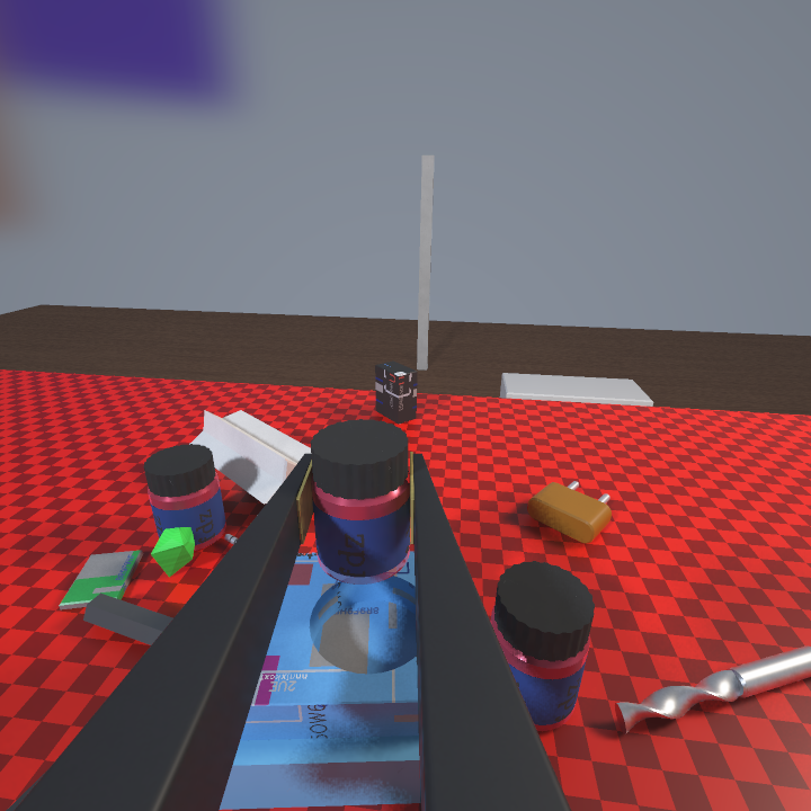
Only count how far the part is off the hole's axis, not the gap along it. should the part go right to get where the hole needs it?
yes
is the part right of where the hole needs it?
no
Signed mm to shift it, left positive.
-2 mm
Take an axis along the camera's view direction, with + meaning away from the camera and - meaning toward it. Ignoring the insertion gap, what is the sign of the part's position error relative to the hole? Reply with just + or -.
+
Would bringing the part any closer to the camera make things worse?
No
